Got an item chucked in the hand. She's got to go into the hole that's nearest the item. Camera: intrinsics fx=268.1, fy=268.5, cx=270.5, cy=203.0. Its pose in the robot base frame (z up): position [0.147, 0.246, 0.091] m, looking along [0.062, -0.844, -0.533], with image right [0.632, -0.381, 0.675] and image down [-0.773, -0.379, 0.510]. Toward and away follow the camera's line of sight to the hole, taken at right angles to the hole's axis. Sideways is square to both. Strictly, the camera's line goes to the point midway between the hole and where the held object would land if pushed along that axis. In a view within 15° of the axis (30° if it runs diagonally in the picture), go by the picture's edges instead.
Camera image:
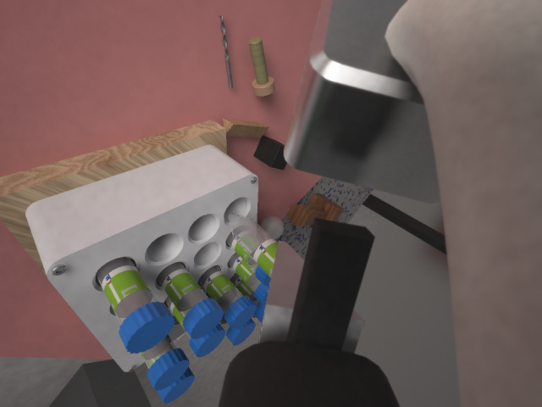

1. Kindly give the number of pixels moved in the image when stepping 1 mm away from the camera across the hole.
0.8
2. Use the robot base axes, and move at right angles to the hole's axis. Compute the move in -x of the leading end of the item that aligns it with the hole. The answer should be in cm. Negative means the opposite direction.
-0.54
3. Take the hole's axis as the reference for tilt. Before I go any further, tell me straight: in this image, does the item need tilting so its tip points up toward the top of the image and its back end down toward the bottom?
No
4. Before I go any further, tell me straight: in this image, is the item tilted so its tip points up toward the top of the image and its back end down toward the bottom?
Yes
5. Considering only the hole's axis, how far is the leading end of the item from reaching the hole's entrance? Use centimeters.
0.03 cm
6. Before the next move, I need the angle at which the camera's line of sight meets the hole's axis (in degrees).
53°
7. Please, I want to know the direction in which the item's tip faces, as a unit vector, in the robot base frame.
[0.04, 0.00, -1.00]
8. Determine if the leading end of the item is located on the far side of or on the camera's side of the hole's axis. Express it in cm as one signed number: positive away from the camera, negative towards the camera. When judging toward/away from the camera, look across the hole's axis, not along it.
-0.33
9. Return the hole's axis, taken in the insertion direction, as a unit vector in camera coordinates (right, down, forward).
[-0.68, -0.51, 0.53]
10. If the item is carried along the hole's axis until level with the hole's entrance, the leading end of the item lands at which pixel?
(230, 215)
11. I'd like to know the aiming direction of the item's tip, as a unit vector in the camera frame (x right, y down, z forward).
[-0.65, -0.54, 0.54]
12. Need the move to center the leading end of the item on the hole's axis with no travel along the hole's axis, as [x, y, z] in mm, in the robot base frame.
[5.4, -3.7, 0.0]
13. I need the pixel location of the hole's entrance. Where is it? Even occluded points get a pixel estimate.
(237, 211)
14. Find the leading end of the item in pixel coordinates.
(230, 215)
